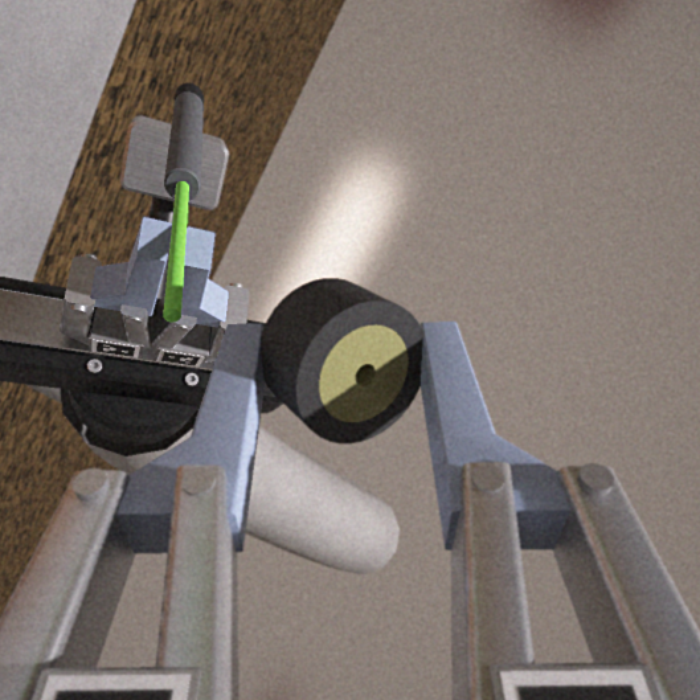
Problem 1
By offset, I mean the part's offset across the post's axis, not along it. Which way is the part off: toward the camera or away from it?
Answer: Away from the camera, 1 mm.
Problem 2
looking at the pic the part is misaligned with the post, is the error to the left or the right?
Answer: to the right
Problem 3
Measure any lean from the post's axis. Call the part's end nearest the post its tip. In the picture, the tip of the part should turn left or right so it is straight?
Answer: right
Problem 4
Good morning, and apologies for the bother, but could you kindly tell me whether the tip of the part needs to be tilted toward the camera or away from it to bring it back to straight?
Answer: Toward
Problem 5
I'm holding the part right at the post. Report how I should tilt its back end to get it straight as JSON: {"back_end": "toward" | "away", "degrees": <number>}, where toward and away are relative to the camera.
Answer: {"back_end": "away", "degrees": 17.8}
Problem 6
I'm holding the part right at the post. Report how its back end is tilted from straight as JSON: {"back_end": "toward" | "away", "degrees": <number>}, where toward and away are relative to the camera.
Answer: {"back_end": "toward", "degrees": 17.8}
